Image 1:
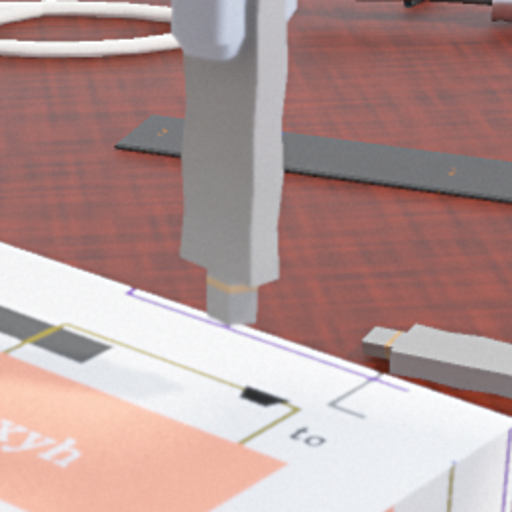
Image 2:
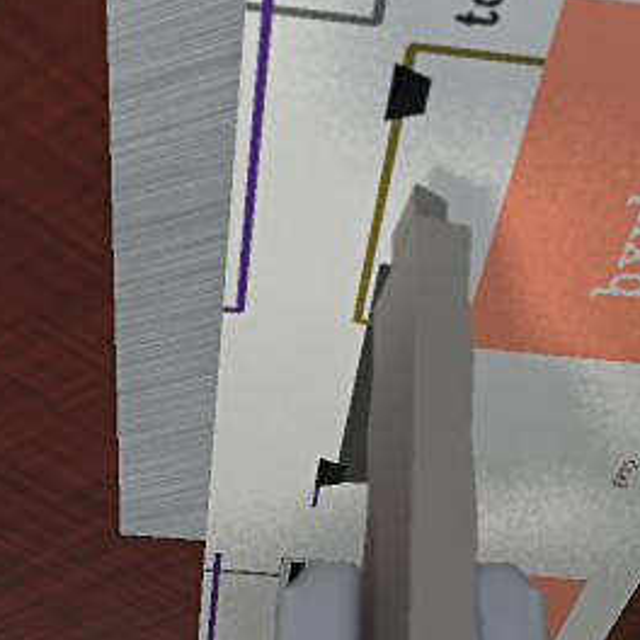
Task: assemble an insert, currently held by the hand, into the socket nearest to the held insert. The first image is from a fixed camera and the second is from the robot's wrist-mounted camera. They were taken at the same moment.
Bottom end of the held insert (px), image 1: (227, 318)
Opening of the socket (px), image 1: (260, 397)
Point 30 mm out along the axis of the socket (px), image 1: (267, 122)
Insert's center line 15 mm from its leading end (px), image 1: (231, 180)
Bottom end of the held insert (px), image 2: (421, 210)
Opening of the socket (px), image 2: (408, 94)
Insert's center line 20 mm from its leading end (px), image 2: (418, 444)
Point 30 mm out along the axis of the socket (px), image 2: (407, 433)
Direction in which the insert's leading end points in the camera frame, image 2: [0.02, -0.73, 0.68]
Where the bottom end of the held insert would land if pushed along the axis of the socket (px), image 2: (421, 129)
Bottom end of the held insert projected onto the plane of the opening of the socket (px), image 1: (226, 393)
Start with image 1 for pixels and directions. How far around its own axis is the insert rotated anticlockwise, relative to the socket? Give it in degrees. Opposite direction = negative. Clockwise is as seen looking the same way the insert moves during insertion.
-8.5
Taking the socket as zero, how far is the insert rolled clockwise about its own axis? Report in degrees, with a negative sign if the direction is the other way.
8.5
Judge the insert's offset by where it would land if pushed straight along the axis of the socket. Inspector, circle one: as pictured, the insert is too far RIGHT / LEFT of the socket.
Left
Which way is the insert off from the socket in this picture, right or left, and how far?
Left, 3.6 mm
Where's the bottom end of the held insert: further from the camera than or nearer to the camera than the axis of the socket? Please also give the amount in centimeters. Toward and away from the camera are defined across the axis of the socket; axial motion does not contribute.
0.09 cm further
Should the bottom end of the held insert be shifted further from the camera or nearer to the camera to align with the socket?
Nearer
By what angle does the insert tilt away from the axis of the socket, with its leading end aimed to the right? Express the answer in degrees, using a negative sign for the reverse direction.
-0.7
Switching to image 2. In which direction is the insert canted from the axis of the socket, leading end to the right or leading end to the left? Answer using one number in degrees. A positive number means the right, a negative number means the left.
0.8
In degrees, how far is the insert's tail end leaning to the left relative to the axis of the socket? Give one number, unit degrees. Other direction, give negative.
0.8
